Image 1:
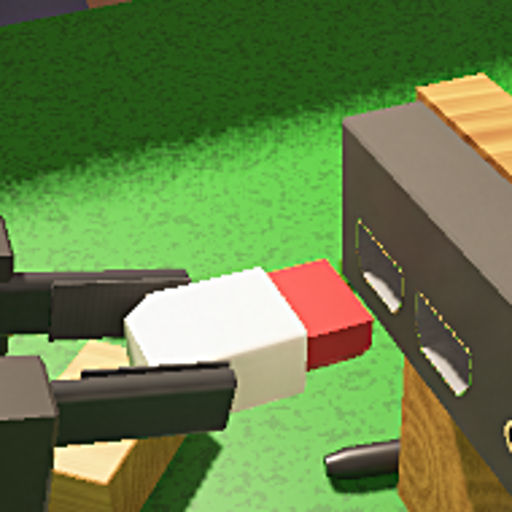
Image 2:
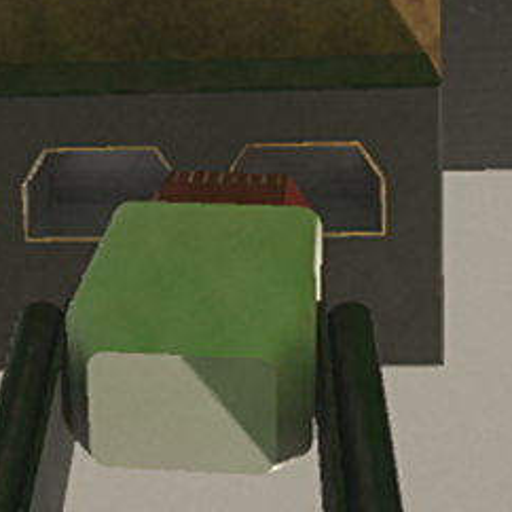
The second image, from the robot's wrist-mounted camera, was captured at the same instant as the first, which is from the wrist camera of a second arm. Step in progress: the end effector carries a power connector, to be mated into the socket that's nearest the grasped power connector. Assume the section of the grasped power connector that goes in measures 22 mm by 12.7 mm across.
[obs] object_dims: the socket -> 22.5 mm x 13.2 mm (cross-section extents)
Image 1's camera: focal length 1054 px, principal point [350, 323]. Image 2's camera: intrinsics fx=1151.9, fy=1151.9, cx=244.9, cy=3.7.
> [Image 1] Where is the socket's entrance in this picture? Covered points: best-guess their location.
[378, 269]
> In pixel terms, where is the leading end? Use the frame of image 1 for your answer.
[347, 311]
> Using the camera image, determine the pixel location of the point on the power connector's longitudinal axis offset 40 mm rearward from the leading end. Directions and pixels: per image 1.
[168, 360]
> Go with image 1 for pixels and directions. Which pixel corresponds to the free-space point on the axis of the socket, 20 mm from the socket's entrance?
[295, 292]
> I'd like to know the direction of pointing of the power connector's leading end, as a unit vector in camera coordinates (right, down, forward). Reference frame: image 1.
[0.89, -0.25, 0.39]
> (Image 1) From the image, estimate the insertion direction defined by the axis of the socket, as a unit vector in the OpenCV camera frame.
[0.91, -0.27, 0.33]
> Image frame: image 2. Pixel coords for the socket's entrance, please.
[303, 189]
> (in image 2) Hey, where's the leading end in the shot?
[229, 216]
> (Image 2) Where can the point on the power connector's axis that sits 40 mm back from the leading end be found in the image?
[189, 381]
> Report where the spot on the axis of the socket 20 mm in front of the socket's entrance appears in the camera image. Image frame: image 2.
[304, 241]
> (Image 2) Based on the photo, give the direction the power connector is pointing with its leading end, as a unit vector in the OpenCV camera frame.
[0.09, -0.23, 0.97]
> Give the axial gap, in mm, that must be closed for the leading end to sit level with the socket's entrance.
12.1 mm
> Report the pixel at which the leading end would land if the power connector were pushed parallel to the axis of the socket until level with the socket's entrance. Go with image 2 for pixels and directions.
[234, 187]
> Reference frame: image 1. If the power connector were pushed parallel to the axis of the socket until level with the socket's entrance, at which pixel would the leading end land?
[398, 296]
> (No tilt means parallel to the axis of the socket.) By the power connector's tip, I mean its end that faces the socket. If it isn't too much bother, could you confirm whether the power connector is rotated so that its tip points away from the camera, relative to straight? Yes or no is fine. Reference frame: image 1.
Yes
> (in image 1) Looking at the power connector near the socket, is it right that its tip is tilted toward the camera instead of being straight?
No
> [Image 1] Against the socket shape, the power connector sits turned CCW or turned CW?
CW
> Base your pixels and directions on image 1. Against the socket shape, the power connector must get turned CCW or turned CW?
CCW
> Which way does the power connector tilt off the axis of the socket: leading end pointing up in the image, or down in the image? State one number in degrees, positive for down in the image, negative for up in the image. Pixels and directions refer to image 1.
1
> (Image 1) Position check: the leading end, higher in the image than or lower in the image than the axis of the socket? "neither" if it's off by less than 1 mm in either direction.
Lower
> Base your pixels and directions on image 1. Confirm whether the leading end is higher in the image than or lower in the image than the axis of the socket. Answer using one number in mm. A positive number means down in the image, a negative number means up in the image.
6.9
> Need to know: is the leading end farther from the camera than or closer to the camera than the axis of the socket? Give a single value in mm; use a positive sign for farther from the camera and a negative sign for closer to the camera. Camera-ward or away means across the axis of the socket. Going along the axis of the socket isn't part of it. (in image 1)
-7.0
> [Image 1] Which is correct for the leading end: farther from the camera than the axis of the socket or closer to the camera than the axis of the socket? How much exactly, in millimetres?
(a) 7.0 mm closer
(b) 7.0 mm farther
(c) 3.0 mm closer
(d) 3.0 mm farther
a
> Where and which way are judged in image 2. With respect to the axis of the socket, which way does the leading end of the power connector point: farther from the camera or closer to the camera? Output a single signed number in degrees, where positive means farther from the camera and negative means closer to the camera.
-4
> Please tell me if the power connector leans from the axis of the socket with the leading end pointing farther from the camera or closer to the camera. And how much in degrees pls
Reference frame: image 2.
Closer, 4°
